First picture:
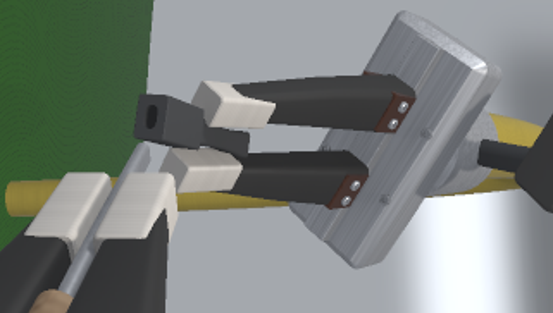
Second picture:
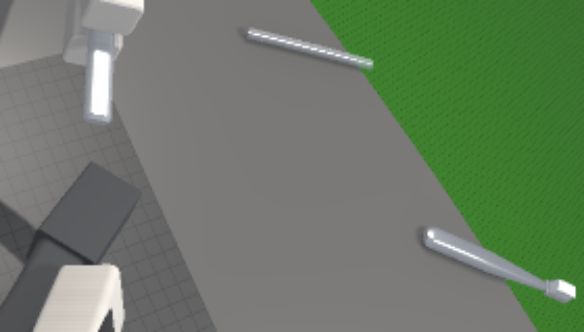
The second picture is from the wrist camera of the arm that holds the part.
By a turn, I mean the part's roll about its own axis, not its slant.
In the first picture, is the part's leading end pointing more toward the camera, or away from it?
Toward
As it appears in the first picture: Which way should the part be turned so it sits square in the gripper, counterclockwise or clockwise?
Clockwise
